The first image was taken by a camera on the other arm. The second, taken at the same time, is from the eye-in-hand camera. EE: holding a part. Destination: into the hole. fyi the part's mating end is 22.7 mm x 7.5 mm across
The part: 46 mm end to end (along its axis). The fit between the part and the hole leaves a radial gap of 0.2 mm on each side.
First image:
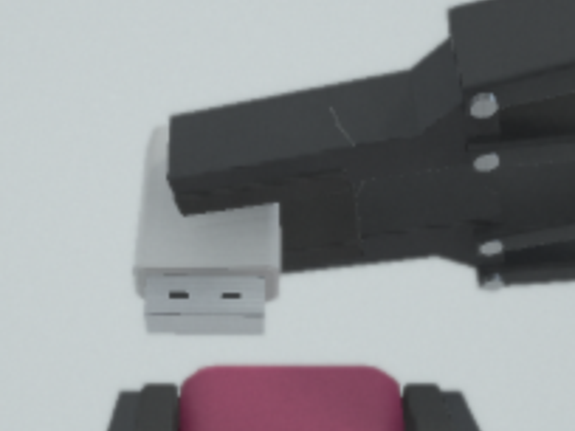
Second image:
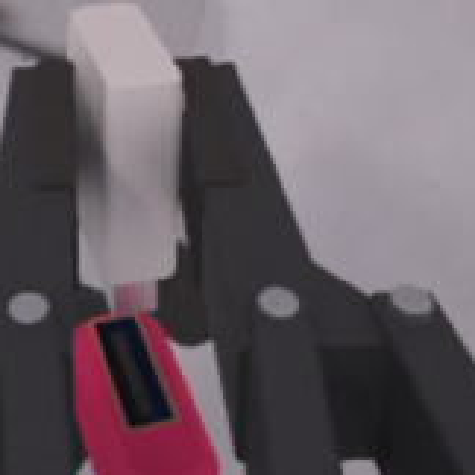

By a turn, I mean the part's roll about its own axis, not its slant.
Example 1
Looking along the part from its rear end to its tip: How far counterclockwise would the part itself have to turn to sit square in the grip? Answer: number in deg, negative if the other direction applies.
-13
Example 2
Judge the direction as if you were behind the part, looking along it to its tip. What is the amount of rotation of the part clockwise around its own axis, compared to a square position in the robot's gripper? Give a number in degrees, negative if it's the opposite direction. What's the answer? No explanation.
-13
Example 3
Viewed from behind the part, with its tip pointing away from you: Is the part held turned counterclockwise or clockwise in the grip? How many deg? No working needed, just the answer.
13° counterclockwise
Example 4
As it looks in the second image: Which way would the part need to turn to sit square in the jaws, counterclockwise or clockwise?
Clockwise
